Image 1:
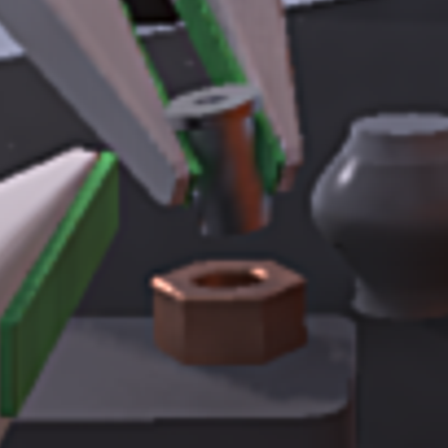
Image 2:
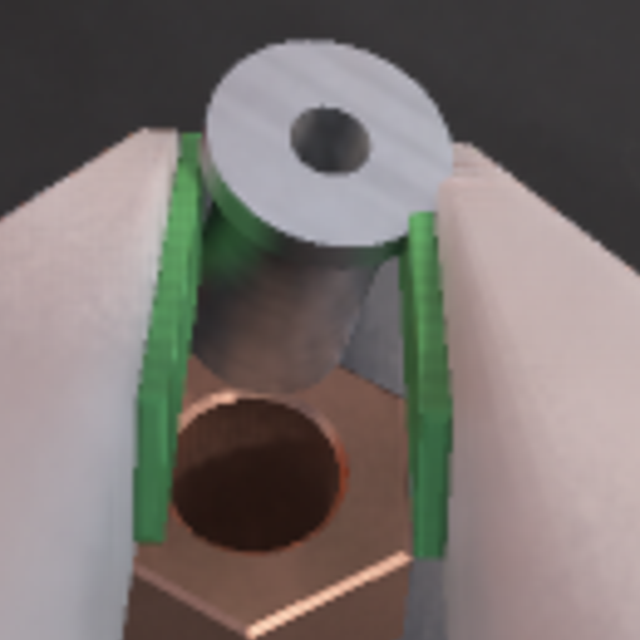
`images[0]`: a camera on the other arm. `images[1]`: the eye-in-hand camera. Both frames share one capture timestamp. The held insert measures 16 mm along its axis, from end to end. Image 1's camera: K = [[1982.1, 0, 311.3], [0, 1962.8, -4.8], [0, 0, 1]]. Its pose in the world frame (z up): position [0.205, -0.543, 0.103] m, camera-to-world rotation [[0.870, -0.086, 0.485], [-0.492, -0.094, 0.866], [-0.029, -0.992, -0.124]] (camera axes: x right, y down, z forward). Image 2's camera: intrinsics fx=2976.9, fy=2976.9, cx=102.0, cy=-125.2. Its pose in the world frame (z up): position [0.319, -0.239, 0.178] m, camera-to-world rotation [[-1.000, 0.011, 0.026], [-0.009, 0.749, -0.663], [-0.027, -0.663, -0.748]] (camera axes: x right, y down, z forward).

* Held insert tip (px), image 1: [237, 223]
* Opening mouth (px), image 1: [228, 277]
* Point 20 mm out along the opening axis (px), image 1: [222, 125]
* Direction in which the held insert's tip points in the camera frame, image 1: [0.20, 0.96, 0.20]
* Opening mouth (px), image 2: [252, 469]
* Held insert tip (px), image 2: [263, 320]
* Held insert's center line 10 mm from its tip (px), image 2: [302, 214]
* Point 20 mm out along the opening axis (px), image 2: [257, 260]
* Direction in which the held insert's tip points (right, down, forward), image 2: [-0.16, 0.65, 0.75]
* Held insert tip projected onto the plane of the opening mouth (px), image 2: [261, 401]
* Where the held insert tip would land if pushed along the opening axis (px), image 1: [239, 285]
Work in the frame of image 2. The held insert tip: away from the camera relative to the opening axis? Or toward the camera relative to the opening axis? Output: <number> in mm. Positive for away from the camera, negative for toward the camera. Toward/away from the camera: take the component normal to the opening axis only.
4.3
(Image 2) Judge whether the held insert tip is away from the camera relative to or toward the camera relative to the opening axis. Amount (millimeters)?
4.3 mm away
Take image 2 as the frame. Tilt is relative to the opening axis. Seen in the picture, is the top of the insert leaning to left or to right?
right
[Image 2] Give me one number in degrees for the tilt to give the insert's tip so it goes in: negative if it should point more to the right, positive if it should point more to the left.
-11°
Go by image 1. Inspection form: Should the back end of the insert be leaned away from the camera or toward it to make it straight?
The back end should be leaned 4° away from the camera.
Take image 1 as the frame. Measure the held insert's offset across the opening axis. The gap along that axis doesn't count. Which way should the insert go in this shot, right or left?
It should go left.
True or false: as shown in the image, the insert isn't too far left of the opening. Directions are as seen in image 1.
True
